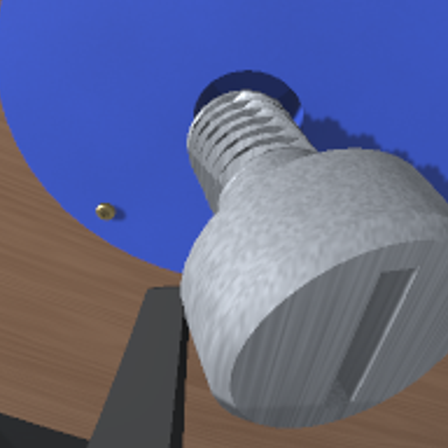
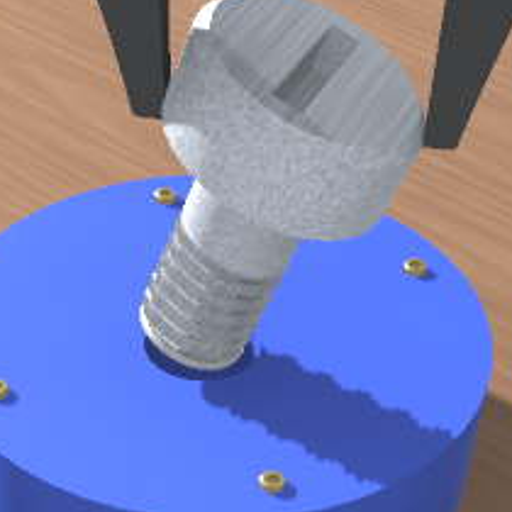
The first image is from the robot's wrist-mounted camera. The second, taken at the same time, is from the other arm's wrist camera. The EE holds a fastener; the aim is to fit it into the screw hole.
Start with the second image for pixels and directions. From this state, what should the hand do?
Swing the fastener's tail end 19.9° to the left and 4.0° away from the viewer, pivoting on its tip. Shift the fastener 0.002 m to the right and 0.001 m away from the viewer. Then guide it straight in.

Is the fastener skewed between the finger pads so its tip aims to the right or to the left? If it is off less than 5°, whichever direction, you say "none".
Left
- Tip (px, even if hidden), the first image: (237, 135)
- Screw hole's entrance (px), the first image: (248, 120)
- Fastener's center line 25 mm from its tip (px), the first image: (286, 217)
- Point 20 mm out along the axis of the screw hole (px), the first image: (243, 183)
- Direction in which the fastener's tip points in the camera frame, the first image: [-0.36, -0.70, 0.62]
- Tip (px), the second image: (190, 331)
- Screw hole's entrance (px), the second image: (202, 343)
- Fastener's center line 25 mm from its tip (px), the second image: (247, 213)
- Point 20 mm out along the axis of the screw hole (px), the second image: (206, 240)
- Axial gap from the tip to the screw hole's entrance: 0.003 m
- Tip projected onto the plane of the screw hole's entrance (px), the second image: (189, 347)
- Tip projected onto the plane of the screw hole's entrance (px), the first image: (238, 126)
